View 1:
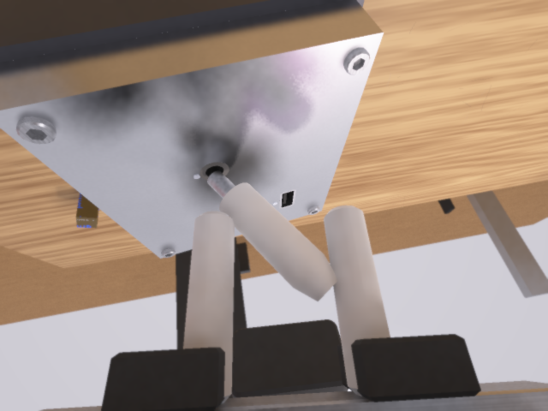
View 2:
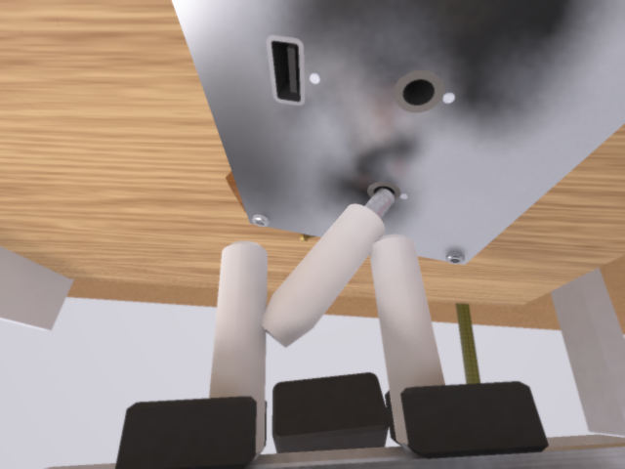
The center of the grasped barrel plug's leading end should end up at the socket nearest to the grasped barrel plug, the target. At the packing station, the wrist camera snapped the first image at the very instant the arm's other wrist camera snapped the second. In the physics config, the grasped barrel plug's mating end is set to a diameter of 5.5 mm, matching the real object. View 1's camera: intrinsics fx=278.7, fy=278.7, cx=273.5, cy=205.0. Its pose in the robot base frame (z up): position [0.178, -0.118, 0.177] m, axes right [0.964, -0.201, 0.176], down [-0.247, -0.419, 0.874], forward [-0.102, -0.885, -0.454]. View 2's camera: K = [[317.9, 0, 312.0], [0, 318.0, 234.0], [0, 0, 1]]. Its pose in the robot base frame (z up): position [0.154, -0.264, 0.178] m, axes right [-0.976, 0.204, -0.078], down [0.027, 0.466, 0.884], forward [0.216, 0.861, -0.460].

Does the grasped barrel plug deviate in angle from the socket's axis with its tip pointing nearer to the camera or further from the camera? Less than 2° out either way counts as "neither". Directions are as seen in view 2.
Further
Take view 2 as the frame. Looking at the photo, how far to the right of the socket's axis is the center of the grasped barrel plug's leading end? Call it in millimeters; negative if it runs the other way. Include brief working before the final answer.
Tip at (387, 193), socket at (383, 192)
Gap along the axis ≈ 1.0 mm
Pushed straight in, it lands at (387, 191)
Its miss has a component of 3.8 px to the right
Scale that way ≈ 3.63 px/mm
Offset = 3.8 / 3.63 = 1.0 mm
Answer: 1.0
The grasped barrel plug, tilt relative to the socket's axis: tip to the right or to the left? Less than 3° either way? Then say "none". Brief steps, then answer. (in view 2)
Tip at (387, 193)
30 mm back along its center line: (322, 274)
If it were straight, that would be at (374, 296)
The difference has a component of 53.9 px to the left
At about 4.19 px/mm, that's 53.9 / 4.19 = 12.9 mm
Its tail end leans asin(12.9 / 30) = 25° that way, so its tip points to the right
Answer: Right
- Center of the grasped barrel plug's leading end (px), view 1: (212, 176)
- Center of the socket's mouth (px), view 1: (214, 171)
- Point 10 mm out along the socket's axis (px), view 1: (221, 197)
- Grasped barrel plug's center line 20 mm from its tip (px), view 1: (254, 217)
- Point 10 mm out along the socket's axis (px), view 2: (379, 222)
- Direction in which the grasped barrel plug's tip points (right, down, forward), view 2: [0.61, -0.70, 0.37]
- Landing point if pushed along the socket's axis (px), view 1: (212, 173)
